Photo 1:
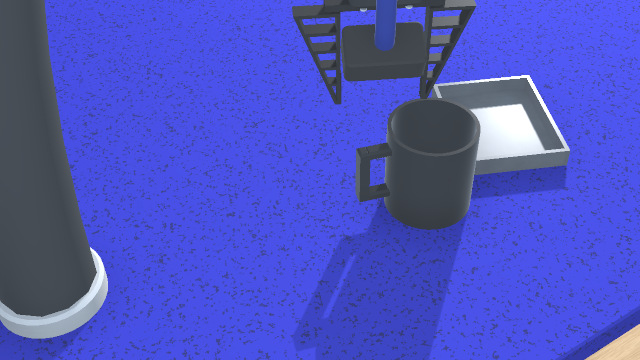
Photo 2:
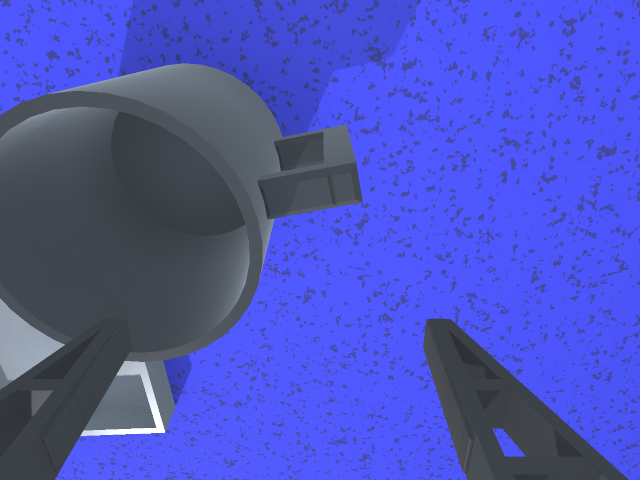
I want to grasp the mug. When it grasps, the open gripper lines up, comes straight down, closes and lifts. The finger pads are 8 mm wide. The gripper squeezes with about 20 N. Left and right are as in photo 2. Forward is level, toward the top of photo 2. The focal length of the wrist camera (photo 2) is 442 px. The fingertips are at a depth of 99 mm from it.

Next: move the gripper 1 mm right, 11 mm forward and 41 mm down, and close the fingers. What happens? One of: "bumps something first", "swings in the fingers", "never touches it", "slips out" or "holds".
holds

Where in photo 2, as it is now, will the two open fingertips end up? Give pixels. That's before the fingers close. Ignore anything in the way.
(179, 215) and (401, 215)

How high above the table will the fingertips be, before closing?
70 mm

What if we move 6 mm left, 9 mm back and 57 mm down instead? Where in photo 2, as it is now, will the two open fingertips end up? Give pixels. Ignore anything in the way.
(181, 252) and (370, 252)
